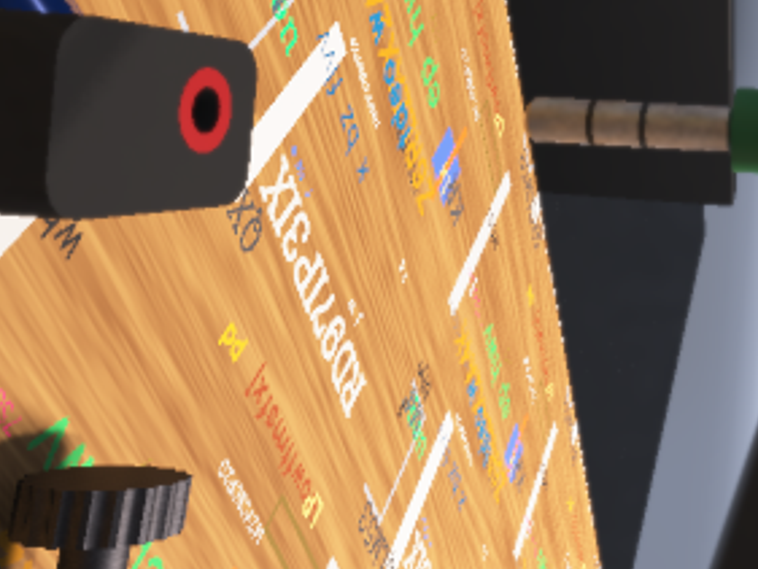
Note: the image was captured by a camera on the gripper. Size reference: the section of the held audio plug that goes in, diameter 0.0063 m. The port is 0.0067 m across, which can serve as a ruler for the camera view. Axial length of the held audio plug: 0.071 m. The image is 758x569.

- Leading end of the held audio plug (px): (529,118)
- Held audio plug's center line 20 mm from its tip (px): (667,126)
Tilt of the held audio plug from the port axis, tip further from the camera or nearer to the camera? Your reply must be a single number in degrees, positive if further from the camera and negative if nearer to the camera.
1
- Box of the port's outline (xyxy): [191, 86, 220, 133]
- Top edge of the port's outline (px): (208,86)
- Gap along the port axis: 44.7 mm
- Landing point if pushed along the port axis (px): (221,96)
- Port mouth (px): (206,110)
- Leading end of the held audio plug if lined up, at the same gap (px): (521,133)
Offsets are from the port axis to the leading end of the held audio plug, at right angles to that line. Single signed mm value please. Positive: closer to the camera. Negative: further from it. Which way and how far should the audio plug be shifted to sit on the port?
3.4
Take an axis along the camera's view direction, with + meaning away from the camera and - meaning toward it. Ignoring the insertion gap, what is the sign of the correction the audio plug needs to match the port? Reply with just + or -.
-
